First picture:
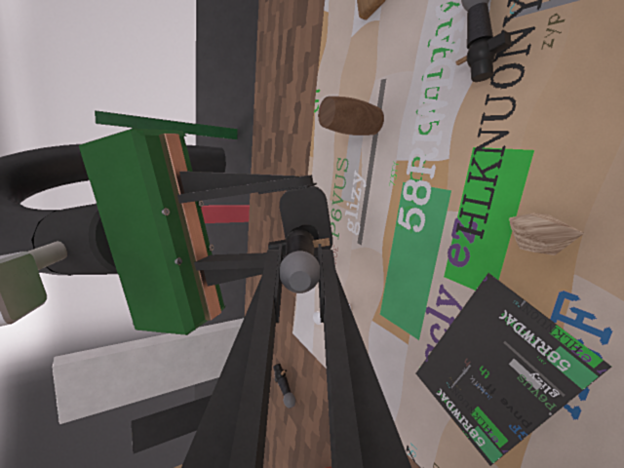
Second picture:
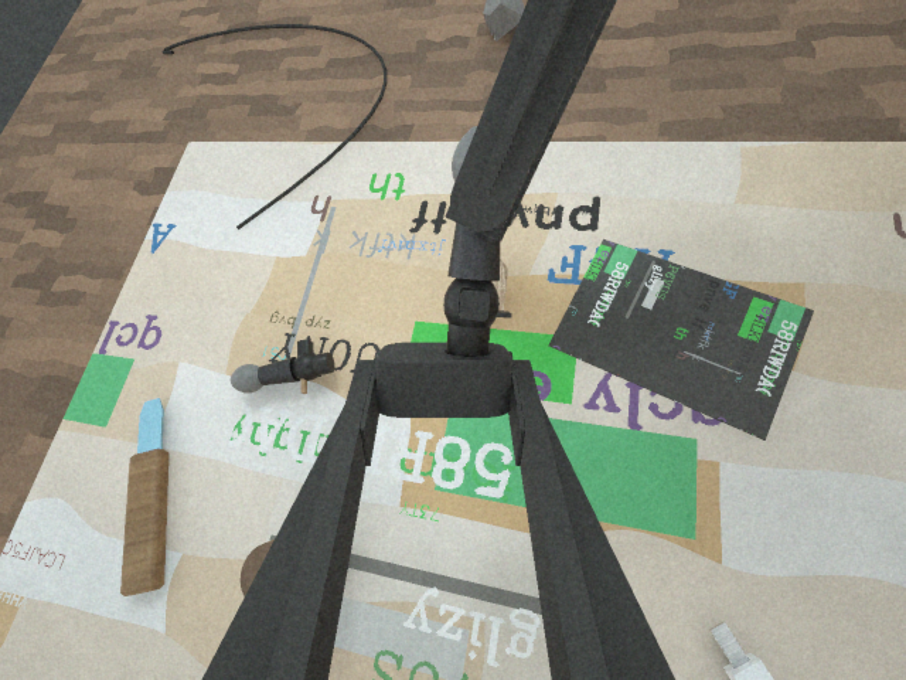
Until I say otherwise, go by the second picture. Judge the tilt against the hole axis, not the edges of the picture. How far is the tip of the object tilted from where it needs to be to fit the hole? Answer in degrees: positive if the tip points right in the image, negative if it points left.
-4°
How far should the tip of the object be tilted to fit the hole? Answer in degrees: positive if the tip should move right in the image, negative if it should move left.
+4°
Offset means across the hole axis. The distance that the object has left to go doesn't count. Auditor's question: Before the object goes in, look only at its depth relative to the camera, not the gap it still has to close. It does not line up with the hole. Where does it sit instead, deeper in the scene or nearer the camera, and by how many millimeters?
Nearer the camera, 4 mm
